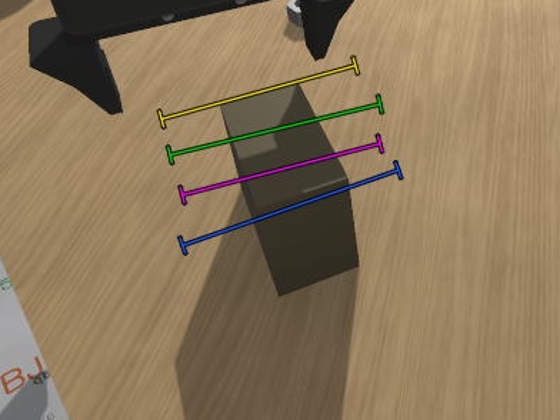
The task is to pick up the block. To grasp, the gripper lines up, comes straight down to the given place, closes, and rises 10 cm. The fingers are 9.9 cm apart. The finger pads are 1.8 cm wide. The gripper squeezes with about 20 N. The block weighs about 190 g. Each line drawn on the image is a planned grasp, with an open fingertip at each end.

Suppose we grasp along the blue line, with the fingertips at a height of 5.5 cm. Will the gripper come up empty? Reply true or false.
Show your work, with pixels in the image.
Open fingertips: [182, 245] and [398, 170]
Way in: clear.
The fingers overlap it by 0.8 cm from their tips.
Width at the pads: 4.1 cm
Once gripped, the pads press on it head-on.
Weight: about 190 g
Center of mass: [288, 183], 3.8 cm horizontally from the middle of where it's gripped
The pads can hold that.
Answer: false
